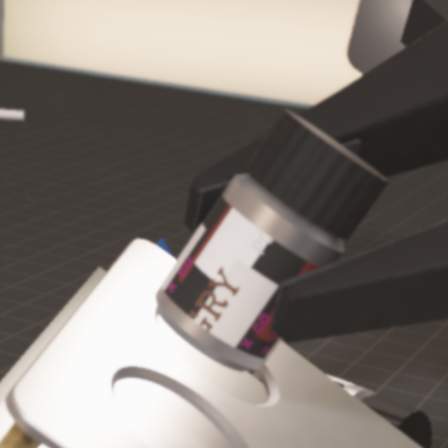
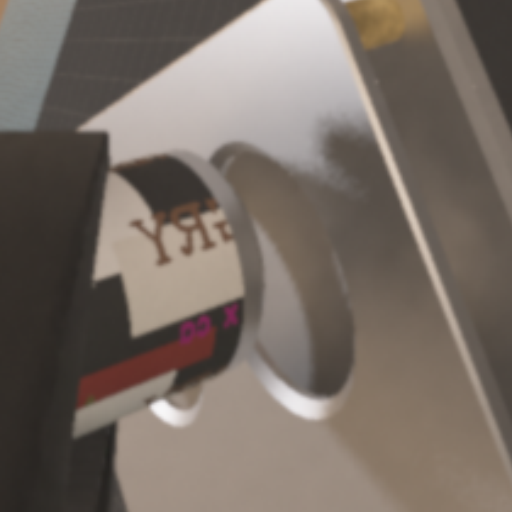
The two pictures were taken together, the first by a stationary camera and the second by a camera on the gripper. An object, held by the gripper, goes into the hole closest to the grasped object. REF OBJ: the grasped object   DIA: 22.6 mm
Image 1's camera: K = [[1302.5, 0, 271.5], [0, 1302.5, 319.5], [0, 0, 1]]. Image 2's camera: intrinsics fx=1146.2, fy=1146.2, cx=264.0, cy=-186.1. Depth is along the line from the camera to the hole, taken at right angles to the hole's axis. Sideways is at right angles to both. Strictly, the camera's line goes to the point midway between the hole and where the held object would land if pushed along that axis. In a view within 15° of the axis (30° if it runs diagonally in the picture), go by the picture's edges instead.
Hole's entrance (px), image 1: (217,352)
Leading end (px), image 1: (202,339)
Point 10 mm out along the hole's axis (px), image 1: (250,311)
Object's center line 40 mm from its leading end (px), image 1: (334,148)
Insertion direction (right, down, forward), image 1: [-0.60, 0.74, 0.31]
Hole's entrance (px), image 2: (270,276)
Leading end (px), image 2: (209,253)
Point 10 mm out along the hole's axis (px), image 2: (185,314)
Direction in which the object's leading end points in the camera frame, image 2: [0.77, -0.03, 0.64]
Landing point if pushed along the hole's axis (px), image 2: (229,245)
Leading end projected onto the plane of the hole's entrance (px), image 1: (193,350)
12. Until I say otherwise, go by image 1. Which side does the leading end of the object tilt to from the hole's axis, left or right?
Right
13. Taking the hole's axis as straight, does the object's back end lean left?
Yes
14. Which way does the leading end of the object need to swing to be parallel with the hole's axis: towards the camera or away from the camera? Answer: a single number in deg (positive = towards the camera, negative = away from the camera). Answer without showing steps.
-8
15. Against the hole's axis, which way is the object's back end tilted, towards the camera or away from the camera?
Away
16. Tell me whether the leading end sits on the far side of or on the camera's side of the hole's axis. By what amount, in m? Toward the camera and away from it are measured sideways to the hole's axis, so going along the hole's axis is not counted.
Camera's side, 0.0067 m
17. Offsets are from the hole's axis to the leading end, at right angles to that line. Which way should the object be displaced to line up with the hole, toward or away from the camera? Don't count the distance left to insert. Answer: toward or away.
away
